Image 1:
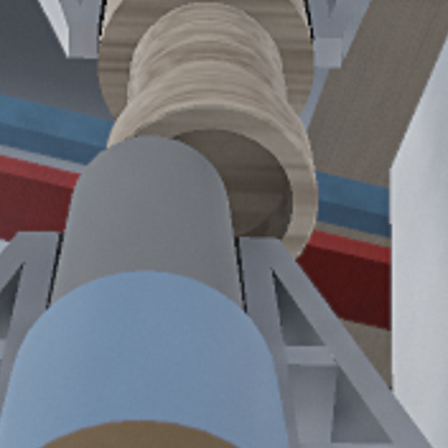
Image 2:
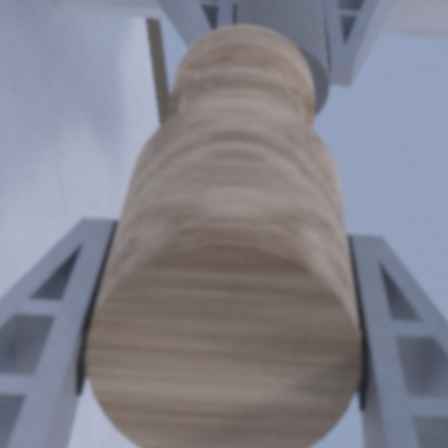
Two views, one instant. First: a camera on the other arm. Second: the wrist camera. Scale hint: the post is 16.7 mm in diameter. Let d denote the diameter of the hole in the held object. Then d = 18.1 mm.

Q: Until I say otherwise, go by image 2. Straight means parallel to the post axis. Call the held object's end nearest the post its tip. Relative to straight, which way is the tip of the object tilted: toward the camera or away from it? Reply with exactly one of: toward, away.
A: away
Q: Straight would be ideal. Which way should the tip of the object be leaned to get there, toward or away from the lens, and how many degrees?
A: Toward the lens, 10°
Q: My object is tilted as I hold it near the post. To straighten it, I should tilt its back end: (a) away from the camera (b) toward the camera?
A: a
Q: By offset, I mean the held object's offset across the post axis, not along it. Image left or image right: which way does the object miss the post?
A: Image left
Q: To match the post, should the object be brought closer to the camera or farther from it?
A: Farther
